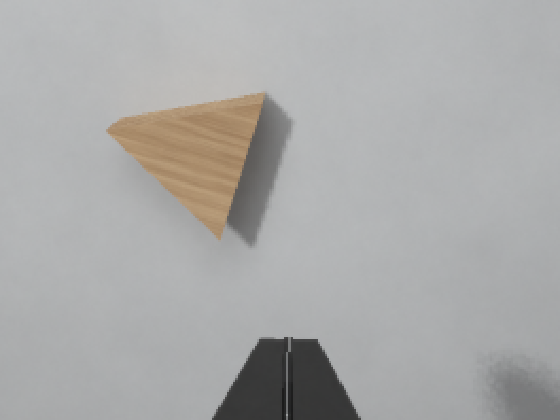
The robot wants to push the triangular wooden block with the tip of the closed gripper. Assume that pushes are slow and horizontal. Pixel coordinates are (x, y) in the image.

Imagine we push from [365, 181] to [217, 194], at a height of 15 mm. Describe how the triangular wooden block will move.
It slides, and turns clockwise by about 20° (seen from above).
